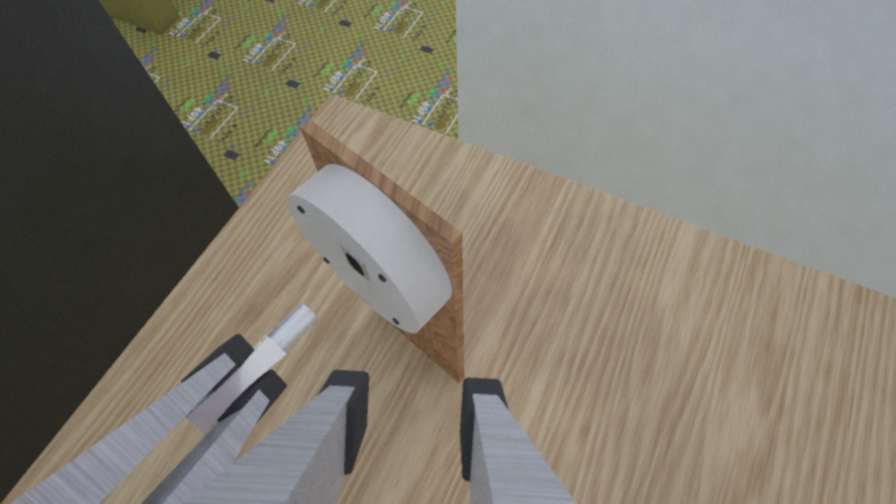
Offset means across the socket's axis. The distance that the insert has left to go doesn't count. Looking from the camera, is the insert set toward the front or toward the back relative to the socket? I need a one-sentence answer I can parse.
It is set toward the back.
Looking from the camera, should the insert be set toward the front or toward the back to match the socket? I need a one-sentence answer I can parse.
It should be set toward the front.
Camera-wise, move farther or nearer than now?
Nearer
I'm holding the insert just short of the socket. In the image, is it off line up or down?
down
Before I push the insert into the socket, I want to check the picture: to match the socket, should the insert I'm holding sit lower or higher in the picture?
higher
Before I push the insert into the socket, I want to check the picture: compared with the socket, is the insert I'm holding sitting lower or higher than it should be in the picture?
lower
